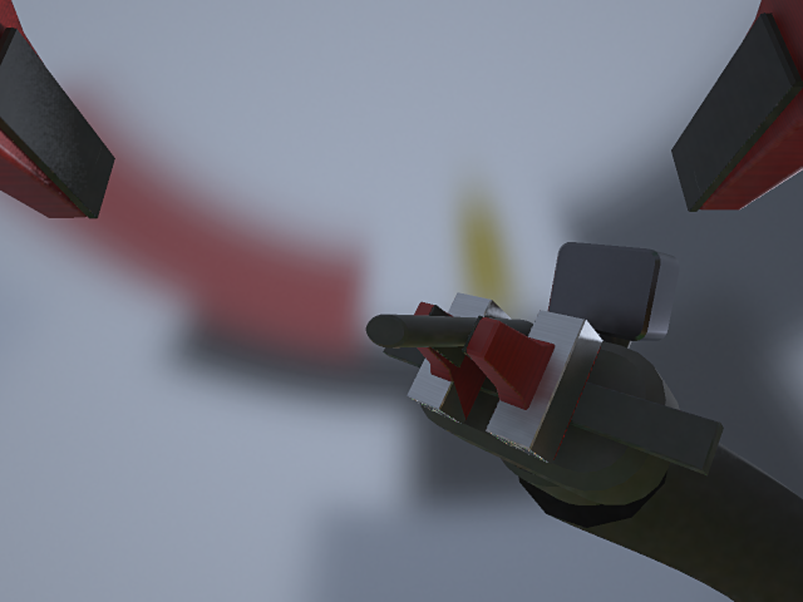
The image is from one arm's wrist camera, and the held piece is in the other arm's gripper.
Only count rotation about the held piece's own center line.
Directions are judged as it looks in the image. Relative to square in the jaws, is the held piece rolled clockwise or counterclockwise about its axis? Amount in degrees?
counterclockwise, 8 degrees

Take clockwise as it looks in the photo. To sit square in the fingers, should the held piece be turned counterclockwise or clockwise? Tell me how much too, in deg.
clockwise, 8 degrees

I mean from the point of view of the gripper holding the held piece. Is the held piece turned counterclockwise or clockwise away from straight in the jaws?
clockwise

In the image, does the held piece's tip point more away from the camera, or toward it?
toward
